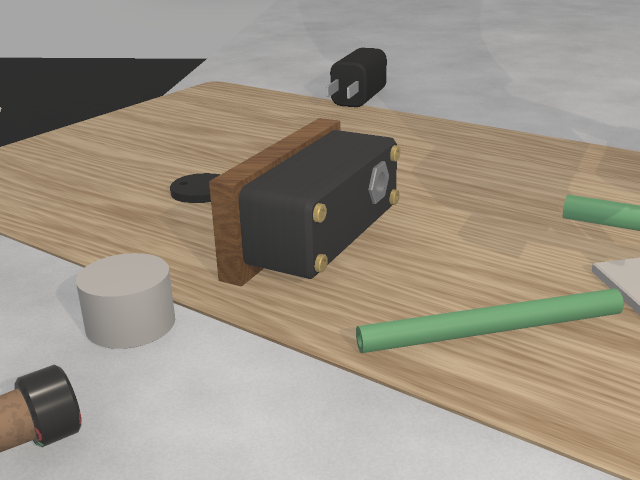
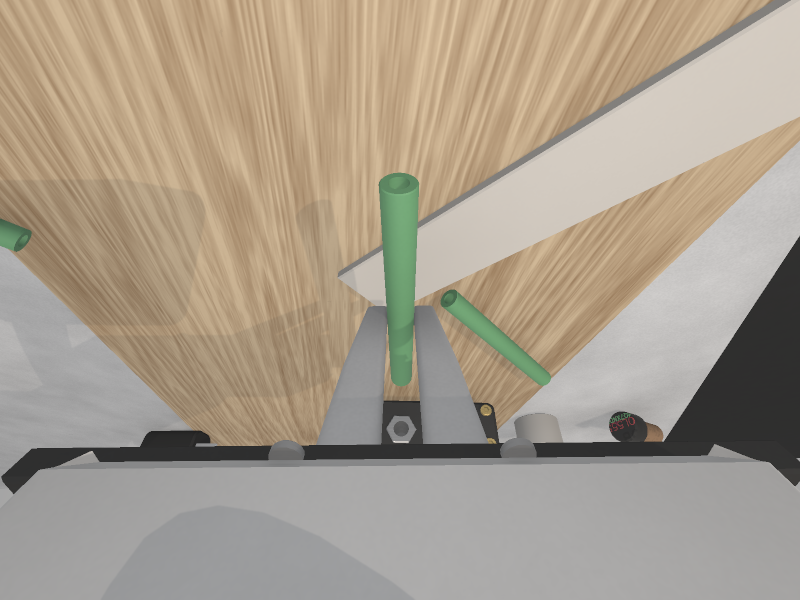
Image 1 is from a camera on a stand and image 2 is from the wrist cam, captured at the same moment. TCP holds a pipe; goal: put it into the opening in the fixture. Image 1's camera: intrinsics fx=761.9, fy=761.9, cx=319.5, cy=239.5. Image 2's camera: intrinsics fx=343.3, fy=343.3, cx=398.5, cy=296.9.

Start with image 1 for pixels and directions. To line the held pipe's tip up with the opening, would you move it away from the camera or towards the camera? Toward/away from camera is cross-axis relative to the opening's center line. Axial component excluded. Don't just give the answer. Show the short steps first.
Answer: Image 1: tip at (565, 206), opening at (381, 182)
Image 2: tip at (401, 376), opening at (401, 428)
Let g be the gap along the axis, d the offset away from image 1's camera, and s the offset downward in image 1
s ≈ -2.3 mm
In image 1 it looks 62.4 mm out along the axis: 0.93 g + 0.37 d = 62.4
In image 2 it looks 0.4 mm across the axis (right is positive): -0.9 d + 0.43 s = 0.4
Solving: g = 67.7 mm, d = -1.5 mm
Answer: Away
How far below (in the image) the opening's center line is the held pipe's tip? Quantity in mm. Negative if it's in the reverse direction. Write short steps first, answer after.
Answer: Tip at (565, 206), opening at (381, 182)
Gap along the axis ≈ 67.8 mm
Pushed straight in, it lands at (380, 176)
Its miss has a component of 6.1 px up in the image
Scale that way ≈ 2.67 px/mm
Offset = 6.1 / 2.67 = 2.3 mm
Answer: -2.3
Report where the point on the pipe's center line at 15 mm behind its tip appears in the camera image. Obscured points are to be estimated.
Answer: (612, 213)
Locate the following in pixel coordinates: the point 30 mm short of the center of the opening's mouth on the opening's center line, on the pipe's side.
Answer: (457, 195)
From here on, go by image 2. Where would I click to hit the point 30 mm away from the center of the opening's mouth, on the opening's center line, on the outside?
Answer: (400, 407)
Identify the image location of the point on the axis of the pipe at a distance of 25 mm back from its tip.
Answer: (400, 342)
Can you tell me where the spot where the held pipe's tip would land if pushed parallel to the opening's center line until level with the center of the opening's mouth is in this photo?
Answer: (402, 433)
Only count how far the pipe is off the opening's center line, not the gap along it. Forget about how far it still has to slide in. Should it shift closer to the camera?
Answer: No
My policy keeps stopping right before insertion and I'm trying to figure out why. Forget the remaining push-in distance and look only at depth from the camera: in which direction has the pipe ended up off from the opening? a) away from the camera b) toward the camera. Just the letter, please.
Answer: b
